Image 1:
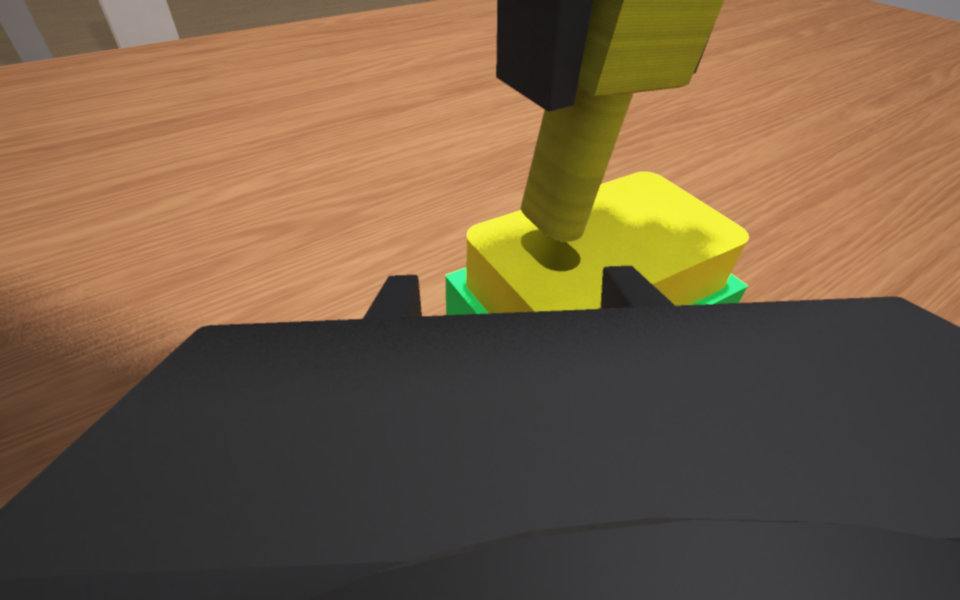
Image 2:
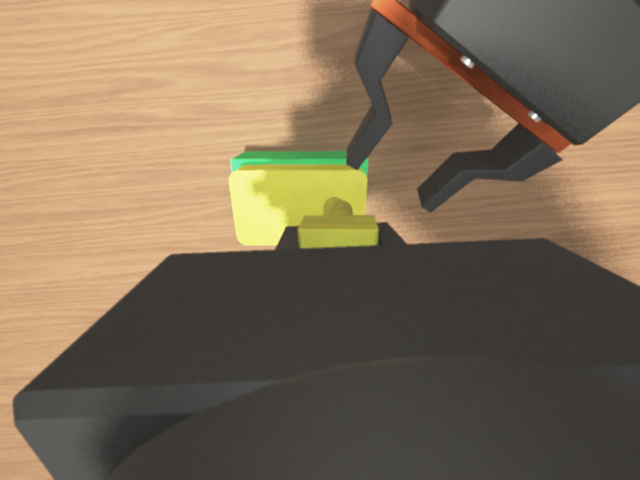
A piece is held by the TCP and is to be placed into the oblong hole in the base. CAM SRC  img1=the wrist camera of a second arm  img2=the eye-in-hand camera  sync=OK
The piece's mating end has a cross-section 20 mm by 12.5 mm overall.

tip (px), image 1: [551, 220]
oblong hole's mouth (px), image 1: [550, 249]
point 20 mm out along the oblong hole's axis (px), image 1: [560, 189]
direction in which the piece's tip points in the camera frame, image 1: [-0.15, 0.72, 0.67]
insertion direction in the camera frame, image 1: [-0.04, 0.72, 0.69]
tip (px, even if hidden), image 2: [341, 217]
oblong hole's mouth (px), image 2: [334, 213]
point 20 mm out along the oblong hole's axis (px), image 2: [336, 225]
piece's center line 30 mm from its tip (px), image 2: [339, 237]
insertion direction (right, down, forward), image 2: [-0.02, -0.42, 0.91]
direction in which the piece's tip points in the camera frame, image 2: [0.09, -0.38, 0.92]
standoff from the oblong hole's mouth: 12 mm
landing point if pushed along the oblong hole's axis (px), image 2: [339, 210]
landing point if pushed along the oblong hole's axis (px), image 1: [545, 256]

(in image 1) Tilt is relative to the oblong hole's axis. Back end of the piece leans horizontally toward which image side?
Right

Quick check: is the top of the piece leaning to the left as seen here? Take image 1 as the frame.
No.

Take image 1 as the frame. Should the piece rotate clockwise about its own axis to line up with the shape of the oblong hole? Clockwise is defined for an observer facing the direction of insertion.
yes

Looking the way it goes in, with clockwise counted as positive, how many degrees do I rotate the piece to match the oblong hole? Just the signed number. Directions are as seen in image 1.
+2

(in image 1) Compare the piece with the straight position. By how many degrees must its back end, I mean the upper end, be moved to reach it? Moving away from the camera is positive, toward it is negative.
-2°

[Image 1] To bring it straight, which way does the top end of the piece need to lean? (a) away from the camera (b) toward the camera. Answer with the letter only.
b

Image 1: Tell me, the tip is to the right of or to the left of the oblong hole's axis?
left

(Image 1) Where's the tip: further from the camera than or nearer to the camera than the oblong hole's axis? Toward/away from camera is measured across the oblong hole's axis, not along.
nearer

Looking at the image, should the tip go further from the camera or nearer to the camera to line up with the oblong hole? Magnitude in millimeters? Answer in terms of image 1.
further, 4 mm

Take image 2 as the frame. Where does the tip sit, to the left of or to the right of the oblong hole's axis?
right
